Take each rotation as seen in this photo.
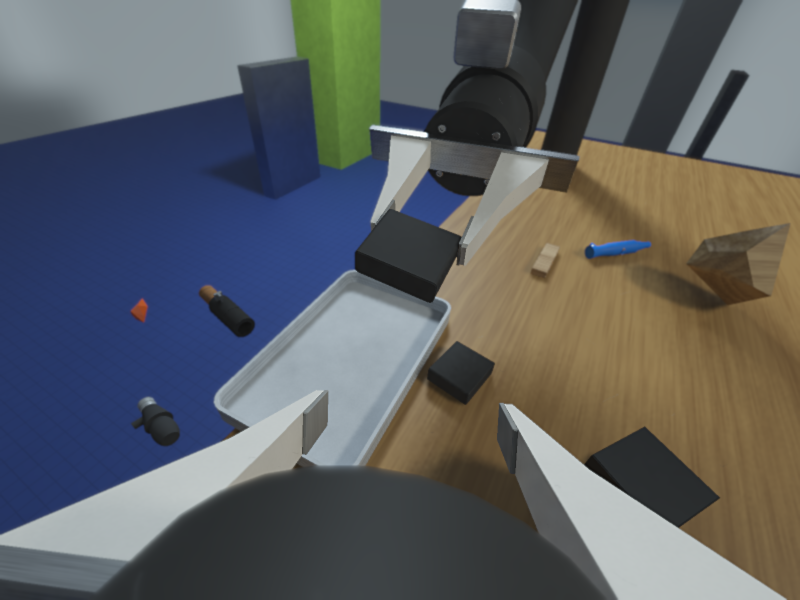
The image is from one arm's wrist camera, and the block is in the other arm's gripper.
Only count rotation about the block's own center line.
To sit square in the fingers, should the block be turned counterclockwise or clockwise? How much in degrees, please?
8° counterclockwise

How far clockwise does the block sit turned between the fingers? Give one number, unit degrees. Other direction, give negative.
8
